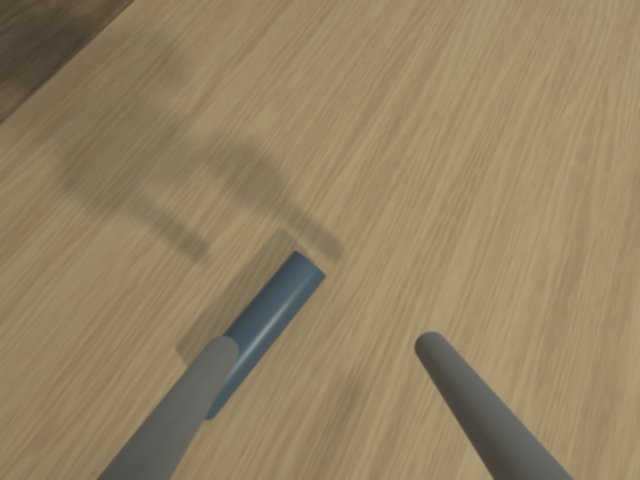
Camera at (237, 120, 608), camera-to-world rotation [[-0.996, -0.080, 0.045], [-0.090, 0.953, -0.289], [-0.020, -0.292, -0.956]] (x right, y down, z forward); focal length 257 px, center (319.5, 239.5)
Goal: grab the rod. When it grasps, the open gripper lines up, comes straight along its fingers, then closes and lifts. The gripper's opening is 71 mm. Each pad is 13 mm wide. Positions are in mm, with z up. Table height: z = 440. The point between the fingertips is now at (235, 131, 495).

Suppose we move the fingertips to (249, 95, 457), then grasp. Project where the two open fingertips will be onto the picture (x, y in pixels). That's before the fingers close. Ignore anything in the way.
(248, 273) and (367, 270)

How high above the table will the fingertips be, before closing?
17 mm

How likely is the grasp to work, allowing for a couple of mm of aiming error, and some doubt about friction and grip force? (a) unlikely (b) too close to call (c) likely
a

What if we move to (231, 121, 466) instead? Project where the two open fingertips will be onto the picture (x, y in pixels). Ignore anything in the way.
(268, 322) and (403, 319)
